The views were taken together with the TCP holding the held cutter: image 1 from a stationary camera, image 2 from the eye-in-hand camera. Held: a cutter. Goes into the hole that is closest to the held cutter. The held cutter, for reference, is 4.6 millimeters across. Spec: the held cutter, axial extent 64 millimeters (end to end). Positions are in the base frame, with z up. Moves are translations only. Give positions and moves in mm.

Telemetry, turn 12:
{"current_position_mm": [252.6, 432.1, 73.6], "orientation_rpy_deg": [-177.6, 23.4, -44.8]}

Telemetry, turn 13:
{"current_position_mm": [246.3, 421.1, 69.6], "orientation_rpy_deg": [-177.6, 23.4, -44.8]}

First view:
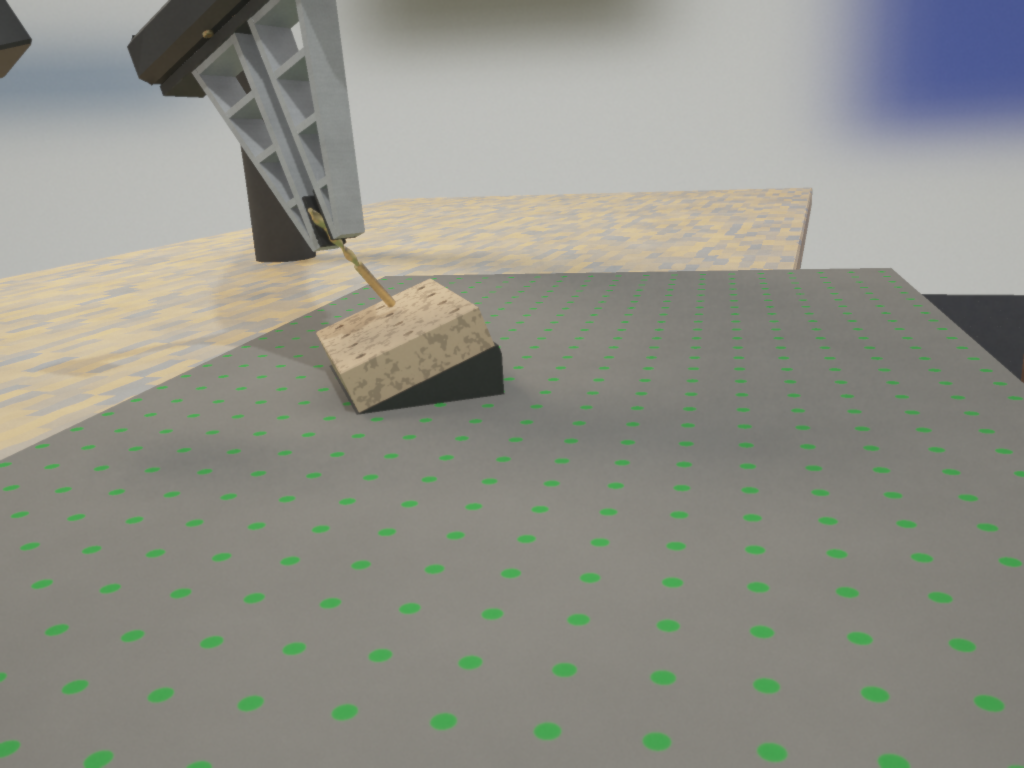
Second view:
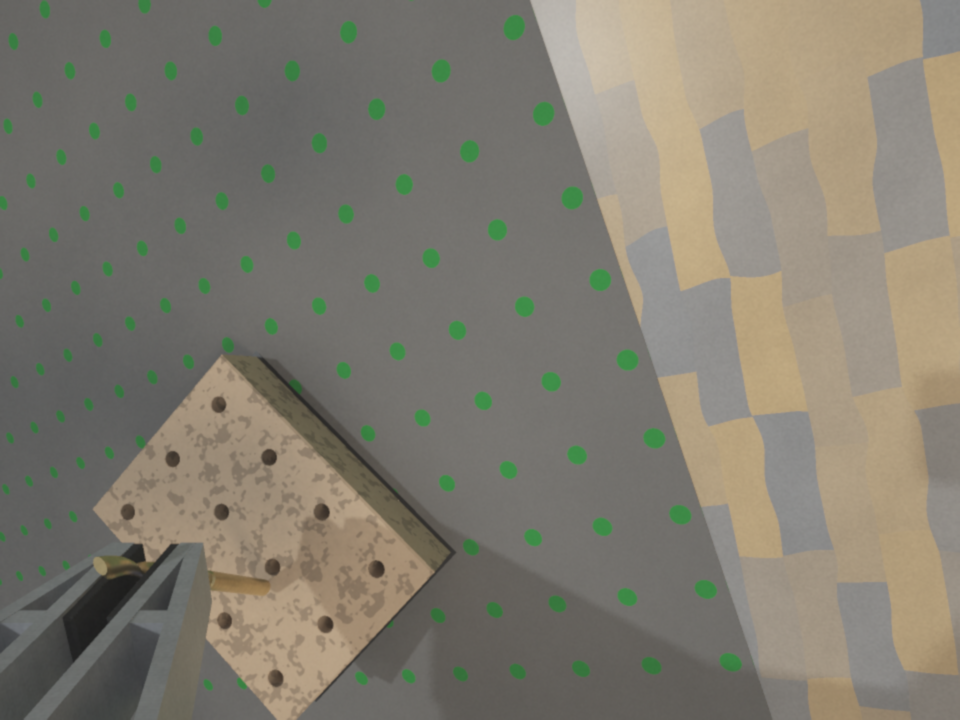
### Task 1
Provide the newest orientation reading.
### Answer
[-177.6, 23.4, -44.8]
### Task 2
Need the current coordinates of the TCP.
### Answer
[246.3, 421.1, 69.6]
